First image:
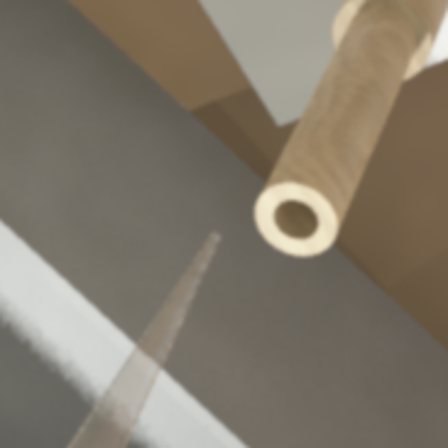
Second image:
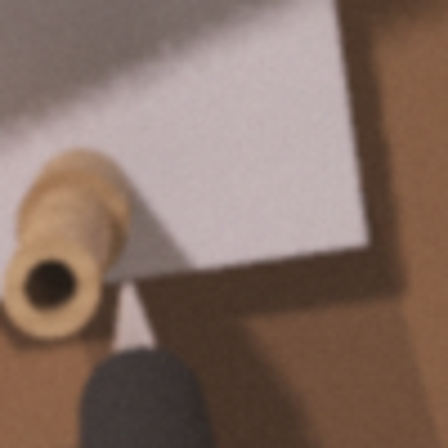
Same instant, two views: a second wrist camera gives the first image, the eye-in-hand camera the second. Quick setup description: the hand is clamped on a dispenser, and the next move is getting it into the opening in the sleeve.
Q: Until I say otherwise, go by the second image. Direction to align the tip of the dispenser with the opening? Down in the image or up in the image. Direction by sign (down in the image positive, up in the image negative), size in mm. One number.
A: 2
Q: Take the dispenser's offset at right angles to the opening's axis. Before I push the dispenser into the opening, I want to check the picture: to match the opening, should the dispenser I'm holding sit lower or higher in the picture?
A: lower
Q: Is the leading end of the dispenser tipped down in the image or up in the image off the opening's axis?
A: Up
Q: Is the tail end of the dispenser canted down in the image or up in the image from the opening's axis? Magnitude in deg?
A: Down, 2 degrees
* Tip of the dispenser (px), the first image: (215, 236)
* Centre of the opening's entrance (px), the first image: (295, 219)
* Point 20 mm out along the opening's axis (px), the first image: (249, 318)
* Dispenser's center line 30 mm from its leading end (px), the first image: (128, 392)
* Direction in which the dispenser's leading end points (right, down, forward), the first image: [0.35, -0.38, 0.86]
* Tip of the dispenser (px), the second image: (127, 289)
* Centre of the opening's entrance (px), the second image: (50, 286)
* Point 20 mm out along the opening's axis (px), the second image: (38, 320)
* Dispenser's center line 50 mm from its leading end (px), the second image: (142, 419)
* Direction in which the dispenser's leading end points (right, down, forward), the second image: [-0.08, 0.10, 0.99]
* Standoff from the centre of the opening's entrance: 15 mm
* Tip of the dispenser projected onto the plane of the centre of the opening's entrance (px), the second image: (130, 265)
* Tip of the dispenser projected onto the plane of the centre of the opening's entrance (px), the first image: (253, 165)
